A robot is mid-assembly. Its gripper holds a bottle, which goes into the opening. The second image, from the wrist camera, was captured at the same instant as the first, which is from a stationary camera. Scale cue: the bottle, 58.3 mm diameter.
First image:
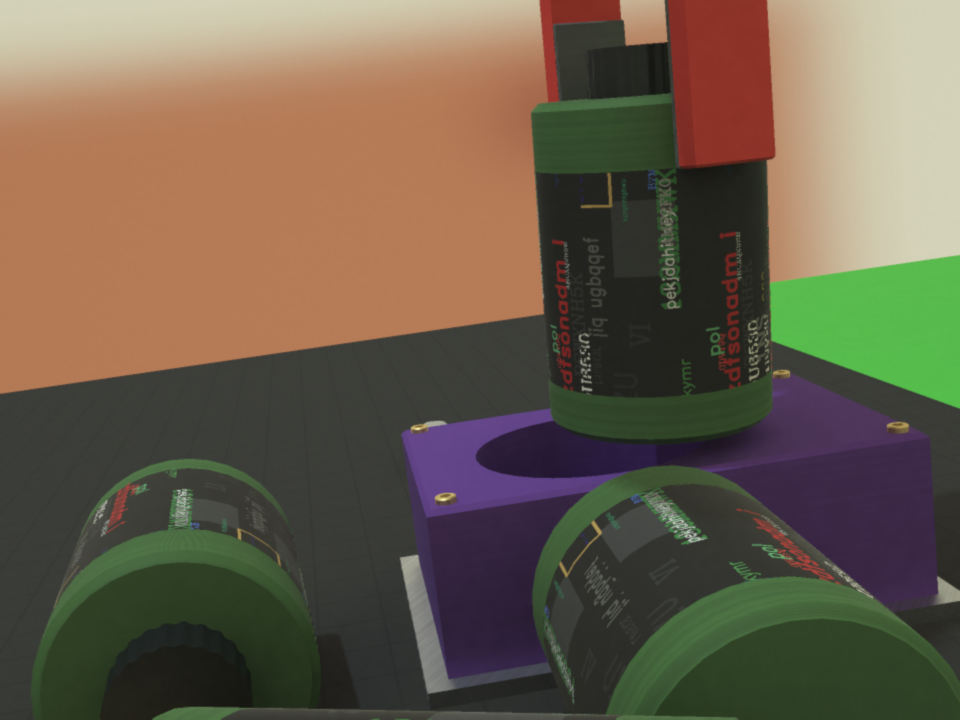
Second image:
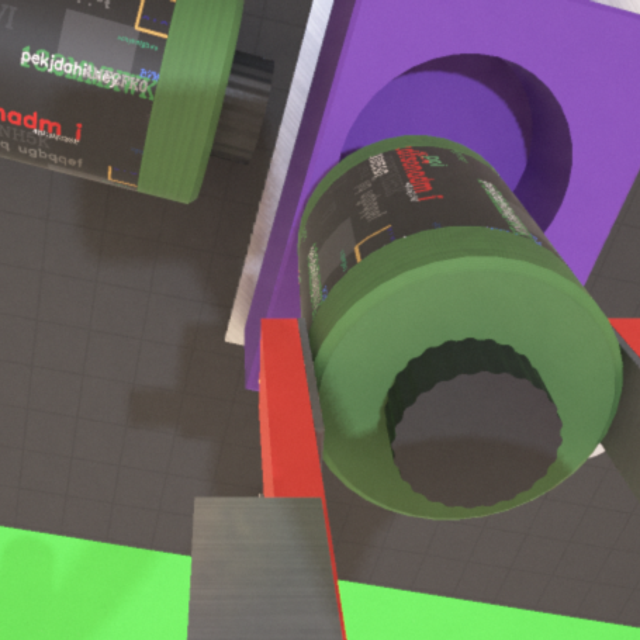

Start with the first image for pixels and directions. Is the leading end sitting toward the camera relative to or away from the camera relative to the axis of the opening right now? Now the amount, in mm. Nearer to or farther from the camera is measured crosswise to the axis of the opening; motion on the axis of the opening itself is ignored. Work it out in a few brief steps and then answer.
The first image: leading end at [660, 414], opening at [590, 443]
The second image: leading end at [404, 240], opening at [453, 177]
Let g be the gap along the axis, d the offset away from the first image's camera, and s the offset to the right in the first image
s ≈ 19.5 mm
In the first image it looks 5.6 mm out along the axis: 0.97 g + 0.26 d - 0.01 s = 5.6
In the second image it looks 4.4 mm out along the axis: 0.36 g + 0.88 d + 0.31 s = 4.4
Solving: g = 7.3 mm, d = -4.8 mm
So: 4.8 mm toward
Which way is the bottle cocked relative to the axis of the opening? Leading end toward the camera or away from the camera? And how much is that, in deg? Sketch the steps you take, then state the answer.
If it were straight, the bottle would be seen about 76° from end-on
It's seen about 74° from end-on
Its tail end leans 76 - 74 = 2° toward the camera, so its leading end points away from the camera
So: 2° away
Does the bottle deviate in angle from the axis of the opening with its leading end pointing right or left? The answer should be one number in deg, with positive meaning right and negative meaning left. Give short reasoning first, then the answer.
Leading end at [660, 414]
50 mm back along its center line: [651, 227]
If it were straight, that would be at [642, 228]
The difference has a component of 9.4 px right
At about 3.91 px/mm, that's 9.4 / 3.91 = 2.4 mm
Its tail end leans asin(2.4 / 50) = 3° that way, so its leading end points left
So: -3
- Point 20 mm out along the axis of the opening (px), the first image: [582, 371]
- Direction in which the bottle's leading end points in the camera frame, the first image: [0.08, 0.97, 0.22]
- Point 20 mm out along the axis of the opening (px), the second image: [472, 199]
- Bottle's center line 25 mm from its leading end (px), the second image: [417, 278]
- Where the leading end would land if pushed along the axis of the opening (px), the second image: [399, 231]
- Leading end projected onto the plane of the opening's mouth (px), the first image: [662, 440]
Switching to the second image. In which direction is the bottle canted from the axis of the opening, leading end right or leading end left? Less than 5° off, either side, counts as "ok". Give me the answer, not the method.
ok
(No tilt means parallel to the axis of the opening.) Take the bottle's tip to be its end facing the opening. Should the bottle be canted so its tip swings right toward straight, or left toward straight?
Left
